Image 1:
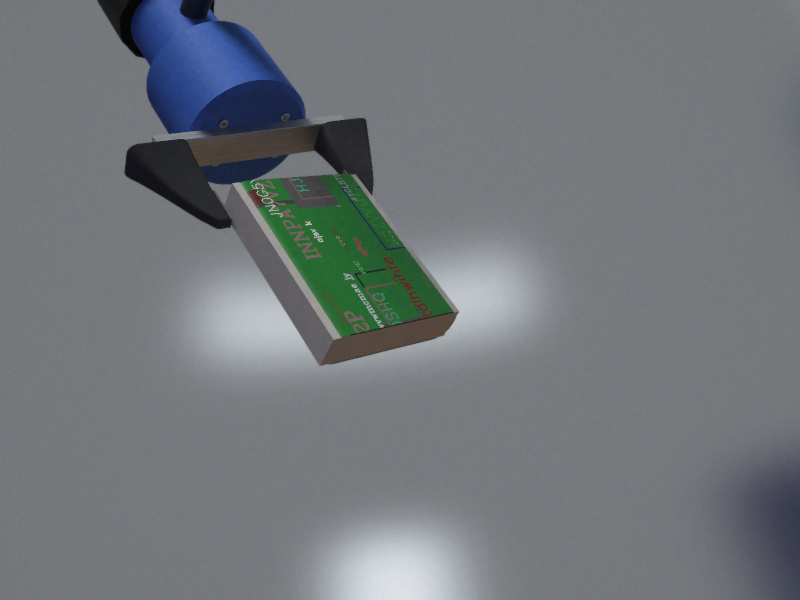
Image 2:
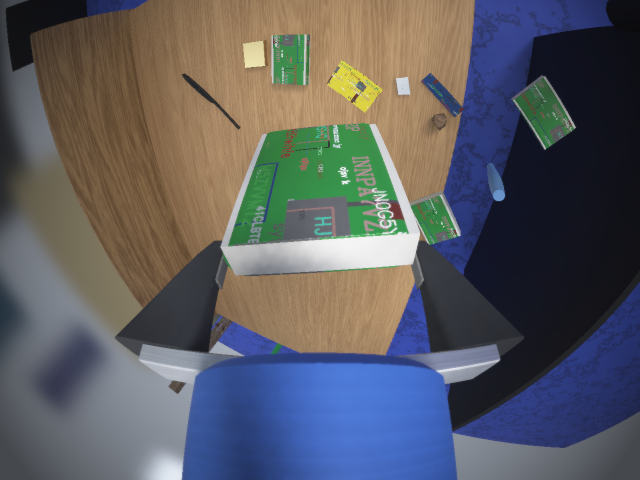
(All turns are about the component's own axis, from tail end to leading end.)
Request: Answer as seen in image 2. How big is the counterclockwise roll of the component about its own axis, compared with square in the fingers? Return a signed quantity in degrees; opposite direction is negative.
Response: 5.8
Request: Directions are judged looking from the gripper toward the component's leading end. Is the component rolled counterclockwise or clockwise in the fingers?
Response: counterclockwise
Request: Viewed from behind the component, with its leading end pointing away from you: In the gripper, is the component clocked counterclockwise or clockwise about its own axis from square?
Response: counterclockwise
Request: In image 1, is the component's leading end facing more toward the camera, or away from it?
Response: toward
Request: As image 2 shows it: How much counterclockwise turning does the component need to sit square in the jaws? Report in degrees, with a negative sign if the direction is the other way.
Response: -5.8
